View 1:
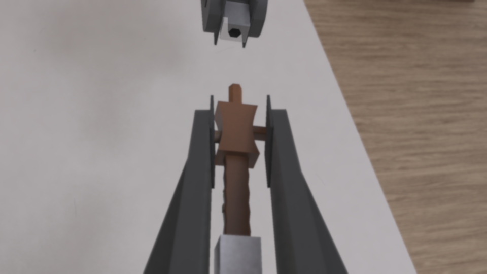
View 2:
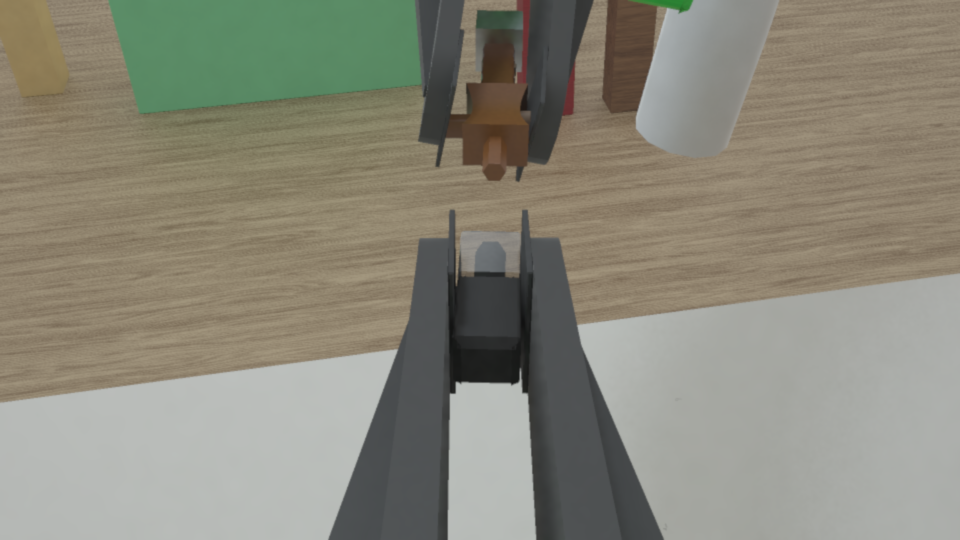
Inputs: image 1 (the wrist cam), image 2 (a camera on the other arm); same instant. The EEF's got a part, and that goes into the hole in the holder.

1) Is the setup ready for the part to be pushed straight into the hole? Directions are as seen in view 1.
Yes. It's lined up and straight, so guide it straight in.
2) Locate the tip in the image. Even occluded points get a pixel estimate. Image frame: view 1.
x=235, y=87
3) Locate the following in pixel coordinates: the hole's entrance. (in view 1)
x=234, y=33
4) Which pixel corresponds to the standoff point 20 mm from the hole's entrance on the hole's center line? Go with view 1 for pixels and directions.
x=235, y=81
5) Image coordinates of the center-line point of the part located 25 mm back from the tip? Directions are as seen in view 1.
x=235, y=161
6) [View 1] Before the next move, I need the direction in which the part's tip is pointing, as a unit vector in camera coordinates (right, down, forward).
[-0.02, -0.83, 0.56]
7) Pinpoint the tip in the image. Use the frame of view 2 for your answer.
x=494, y=172
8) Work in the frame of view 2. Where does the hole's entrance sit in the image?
x=490, y=252
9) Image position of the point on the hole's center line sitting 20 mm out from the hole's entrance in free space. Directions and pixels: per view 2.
x=493, y=179
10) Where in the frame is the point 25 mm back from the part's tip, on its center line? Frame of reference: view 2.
x=496, y=101
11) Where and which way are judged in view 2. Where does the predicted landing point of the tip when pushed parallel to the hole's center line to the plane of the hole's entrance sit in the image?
x=491, y=252
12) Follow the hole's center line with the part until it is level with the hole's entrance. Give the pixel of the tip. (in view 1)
x=234, y=32
